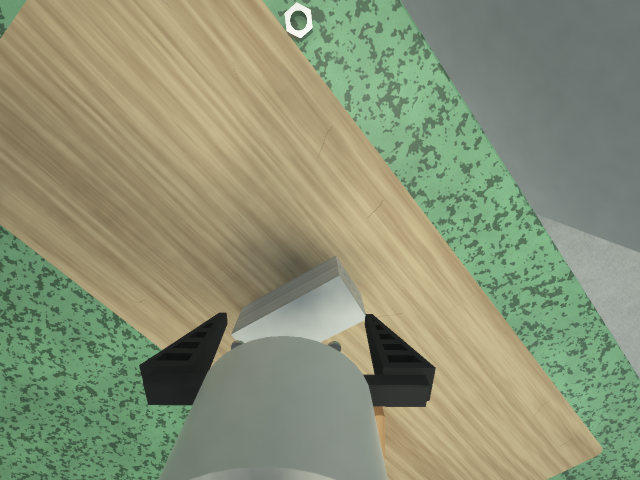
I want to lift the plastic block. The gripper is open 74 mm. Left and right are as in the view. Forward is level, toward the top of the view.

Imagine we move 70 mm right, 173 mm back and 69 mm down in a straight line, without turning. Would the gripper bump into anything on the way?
No.
